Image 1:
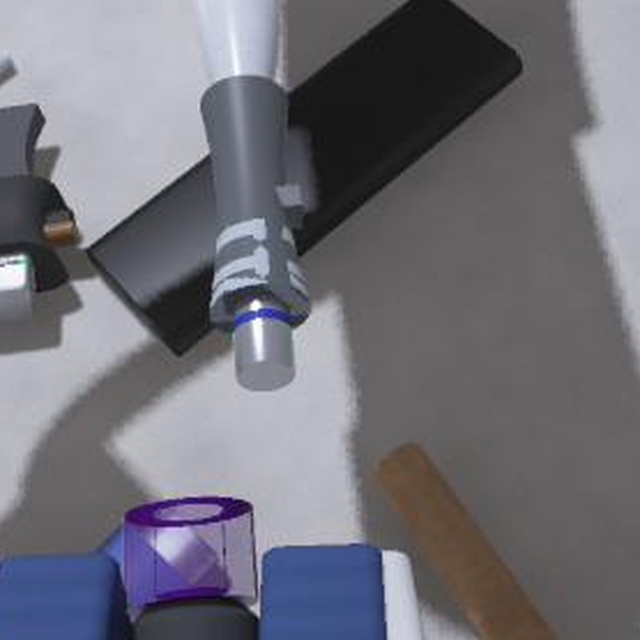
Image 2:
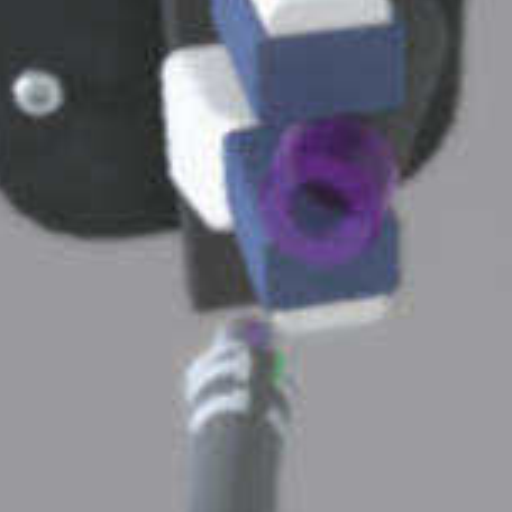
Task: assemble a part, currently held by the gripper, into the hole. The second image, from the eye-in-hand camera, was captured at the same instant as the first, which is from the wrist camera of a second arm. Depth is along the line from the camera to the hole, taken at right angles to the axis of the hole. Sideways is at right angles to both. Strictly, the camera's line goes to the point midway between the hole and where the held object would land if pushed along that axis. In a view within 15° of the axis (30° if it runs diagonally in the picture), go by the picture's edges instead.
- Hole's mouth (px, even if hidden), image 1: (188, 512)
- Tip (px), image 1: (265, 377)
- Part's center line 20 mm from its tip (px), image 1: (250, 187)
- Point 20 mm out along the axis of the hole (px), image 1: (178, 285)
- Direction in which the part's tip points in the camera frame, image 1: [0.12, 0.78, -0.62]
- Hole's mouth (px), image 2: (319, 211)
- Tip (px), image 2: (247, 341)
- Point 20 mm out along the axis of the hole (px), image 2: (260, 348)
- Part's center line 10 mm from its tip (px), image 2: (240, 415)
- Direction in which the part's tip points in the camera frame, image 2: [-0.03, -0.61, 0.79]
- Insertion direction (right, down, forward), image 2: [0.17, -0.60, 0.78]
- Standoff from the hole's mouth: 9.4 mm
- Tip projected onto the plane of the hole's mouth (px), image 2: (274, 279)
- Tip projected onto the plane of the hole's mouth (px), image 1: (274, 492)

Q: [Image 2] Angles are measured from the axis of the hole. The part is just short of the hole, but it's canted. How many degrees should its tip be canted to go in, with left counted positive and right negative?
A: -10.4°

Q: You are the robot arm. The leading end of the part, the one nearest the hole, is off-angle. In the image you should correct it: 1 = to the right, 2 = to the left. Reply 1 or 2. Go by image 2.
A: 1

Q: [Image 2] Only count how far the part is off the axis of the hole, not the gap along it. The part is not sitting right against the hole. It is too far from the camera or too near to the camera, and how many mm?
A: Too far from the camera, by 8.2 mm.

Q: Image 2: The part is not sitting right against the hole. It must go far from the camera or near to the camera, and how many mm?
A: Near to the camera, by 8.2 mm.

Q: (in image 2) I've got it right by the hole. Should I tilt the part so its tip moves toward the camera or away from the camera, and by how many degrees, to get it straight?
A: Tip toward the camera, 4.5°

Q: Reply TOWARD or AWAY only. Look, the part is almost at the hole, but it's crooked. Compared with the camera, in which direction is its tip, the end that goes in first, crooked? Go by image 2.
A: AWAY
